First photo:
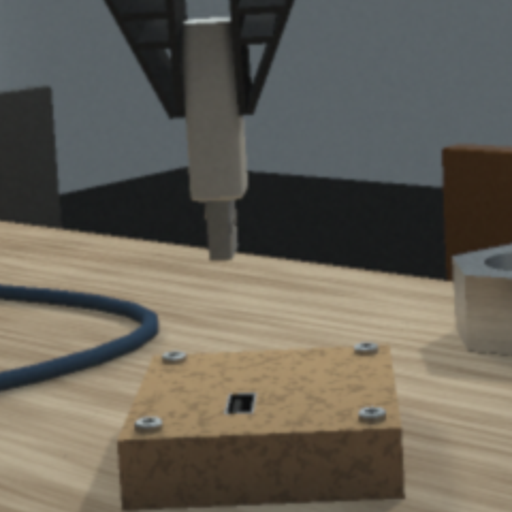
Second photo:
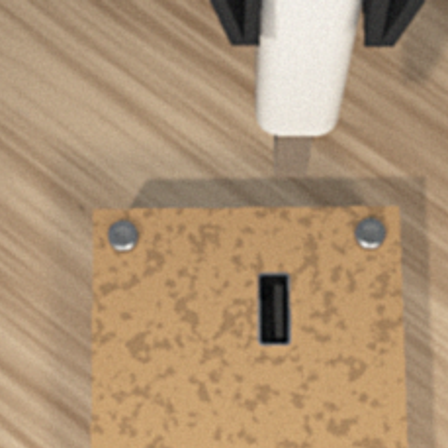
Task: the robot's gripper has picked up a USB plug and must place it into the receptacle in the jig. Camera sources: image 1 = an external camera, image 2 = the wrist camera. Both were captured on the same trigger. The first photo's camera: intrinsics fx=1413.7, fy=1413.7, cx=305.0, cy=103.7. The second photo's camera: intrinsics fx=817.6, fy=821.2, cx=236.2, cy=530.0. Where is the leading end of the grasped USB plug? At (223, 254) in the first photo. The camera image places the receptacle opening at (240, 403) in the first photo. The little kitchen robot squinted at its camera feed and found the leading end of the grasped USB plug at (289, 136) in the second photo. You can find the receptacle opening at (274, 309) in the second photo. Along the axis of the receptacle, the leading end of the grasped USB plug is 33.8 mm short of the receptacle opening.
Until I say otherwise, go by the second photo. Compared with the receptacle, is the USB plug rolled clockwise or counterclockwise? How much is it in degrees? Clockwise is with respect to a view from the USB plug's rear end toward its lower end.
Clockwise, 1°

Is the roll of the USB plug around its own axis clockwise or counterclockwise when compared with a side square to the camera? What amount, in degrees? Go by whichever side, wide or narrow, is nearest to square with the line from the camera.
Counterclockwise, 6°

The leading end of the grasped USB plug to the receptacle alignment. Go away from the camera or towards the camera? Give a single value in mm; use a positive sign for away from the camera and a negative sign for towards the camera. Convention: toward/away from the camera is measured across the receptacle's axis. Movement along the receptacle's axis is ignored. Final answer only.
-11

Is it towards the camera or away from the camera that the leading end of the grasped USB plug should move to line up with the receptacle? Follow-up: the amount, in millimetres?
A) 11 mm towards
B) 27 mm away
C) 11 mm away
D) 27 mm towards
A
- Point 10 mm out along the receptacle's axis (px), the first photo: (238, 356)
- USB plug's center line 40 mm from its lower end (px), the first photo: (211, 50)
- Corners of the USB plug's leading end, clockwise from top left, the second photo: (273, 95), (306, 95), (306, 178), (273, 177)
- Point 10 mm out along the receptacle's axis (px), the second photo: (277, 286)
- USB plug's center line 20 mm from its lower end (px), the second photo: (302, 32)
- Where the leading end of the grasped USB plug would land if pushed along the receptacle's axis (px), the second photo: (277, 248)
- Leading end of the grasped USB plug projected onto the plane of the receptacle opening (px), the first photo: (233, 421)
